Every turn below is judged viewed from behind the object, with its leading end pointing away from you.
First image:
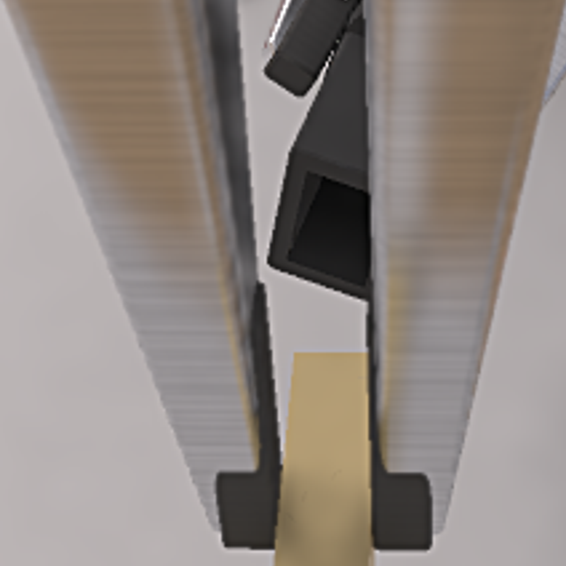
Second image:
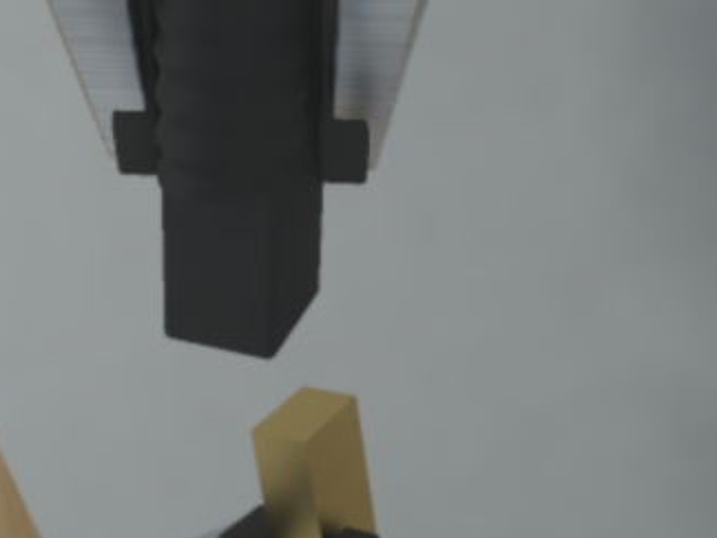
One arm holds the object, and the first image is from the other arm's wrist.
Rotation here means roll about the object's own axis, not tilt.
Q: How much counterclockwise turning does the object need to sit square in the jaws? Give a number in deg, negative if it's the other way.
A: +17
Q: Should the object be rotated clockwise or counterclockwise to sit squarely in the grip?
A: counterclockwise
